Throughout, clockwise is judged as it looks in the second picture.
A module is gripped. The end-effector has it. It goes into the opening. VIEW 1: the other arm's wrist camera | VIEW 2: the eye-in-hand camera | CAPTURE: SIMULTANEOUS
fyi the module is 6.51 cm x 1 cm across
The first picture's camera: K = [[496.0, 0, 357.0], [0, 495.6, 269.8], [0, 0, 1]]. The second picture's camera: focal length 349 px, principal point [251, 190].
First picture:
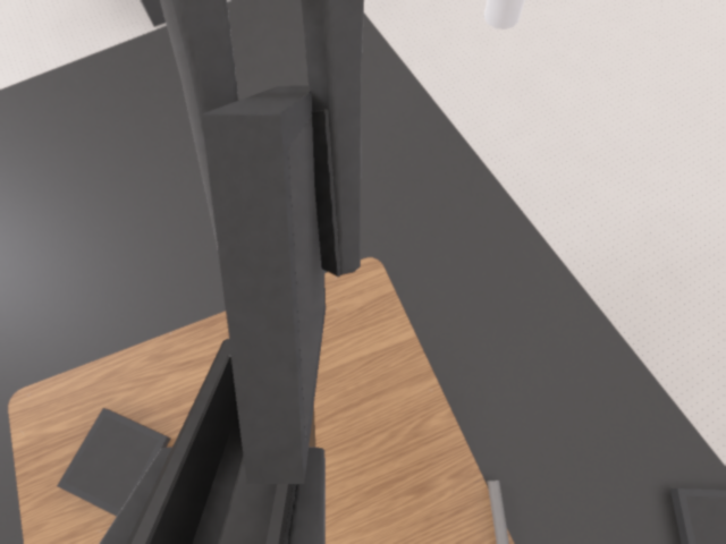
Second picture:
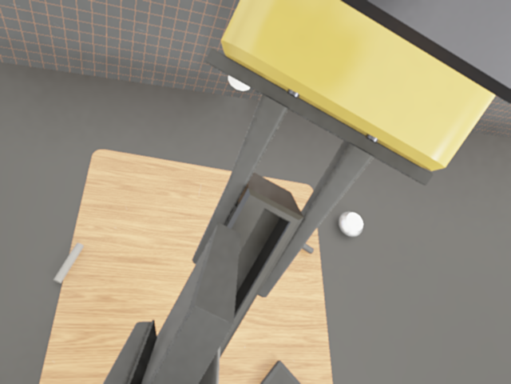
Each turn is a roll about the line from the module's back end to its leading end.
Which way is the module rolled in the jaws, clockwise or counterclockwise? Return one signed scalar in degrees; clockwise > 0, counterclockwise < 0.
+30

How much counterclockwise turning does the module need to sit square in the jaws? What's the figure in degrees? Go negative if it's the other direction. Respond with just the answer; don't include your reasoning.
+30

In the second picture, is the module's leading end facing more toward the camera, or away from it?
away
